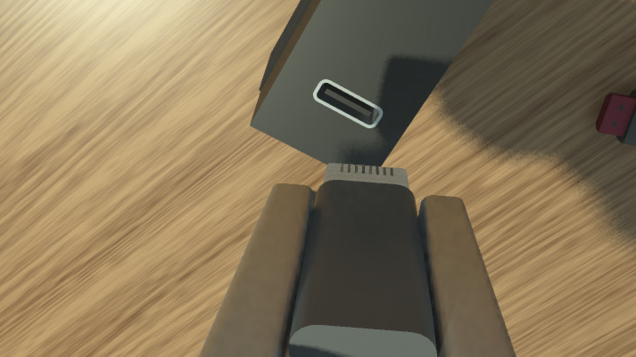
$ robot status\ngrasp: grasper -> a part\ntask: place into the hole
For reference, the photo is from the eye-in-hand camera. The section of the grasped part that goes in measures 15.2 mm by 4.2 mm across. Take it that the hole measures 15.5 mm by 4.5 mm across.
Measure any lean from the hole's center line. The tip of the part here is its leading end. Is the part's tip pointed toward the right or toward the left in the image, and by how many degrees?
Toward the right, 3°
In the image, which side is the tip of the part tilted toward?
Right
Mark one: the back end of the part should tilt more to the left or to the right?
right
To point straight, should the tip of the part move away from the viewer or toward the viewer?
toward
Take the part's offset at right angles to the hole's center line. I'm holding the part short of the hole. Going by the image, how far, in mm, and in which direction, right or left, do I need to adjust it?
2.6 mm, left
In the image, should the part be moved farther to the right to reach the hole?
No
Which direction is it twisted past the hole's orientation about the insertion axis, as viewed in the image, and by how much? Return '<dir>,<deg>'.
counterclockwise,26
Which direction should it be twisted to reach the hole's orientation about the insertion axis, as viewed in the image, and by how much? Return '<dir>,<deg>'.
clockwise,26
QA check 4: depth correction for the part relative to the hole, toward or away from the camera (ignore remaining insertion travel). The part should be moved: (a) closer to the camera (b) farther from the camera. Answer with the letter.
a
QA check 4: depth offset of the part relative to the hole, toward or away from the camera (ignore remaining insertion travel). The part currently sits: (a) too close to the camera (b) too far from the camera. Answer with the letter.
b
